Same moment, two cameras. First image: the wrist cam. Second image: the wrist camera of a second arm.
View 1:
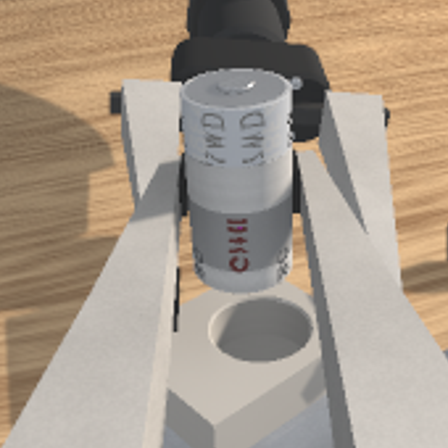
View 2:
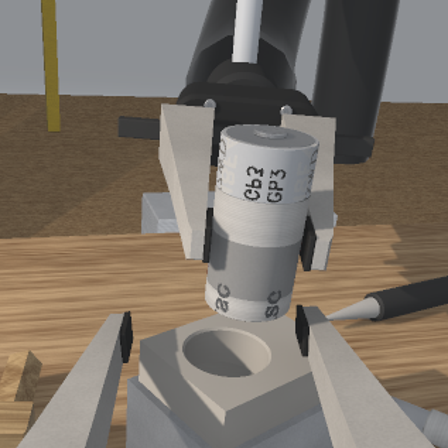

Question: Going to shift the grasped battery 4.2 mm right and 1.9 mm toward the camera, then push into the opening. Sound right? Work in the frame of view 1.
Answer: Yes. It's already straight, so go ahead.
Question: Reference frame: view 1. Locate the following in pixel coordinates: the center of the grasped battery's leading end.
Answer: (243, 264)
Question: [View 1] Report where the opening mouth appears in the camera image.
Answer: (260, 327)
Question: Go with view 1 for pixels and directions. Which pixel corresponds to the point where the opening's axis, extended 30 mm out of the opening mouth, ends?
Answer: (258, 235)
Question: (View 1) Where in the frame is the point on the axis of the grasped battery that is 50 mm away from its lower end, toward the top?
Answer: (235, 86)
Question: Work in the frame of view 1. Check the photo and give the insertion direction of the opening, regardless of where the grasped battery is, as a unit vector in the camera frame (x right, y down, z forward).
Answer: [0.05, 0.89, 0.45]
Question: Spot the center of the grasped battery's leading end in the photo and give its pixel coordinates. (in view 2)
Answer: (247, 301)
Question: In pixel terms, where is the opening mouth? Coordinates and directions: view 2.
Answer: (226, 350)
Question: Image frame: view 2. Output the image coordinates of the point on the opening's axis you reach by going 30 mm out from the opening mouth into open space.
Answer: (236, 267)
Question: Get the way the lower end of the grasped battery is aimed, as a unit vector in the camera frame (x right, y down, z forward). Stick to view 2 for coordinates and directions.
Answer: [-0.08, 0.86, 0.50]
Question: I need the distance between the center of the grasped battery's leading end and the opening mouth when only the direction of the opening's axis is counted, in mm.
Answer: 19.9 mm
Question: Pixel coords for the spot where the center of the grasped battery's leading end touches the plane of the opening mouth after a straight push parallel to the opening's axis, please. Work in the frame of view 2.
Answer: (239, 355)
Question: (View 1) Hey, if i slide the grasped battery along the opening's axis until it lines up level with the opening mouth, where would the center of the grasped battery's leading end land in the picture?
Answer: (245, 323)
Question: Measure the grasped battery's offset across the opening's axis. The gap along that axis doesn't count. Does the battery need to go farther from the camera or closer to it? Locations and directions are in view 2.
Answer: Farther from the camera, by 1.6 mm.
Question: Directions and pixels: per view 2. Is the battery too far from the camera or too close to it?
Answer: Too close to the camera, by 1.6 mm.
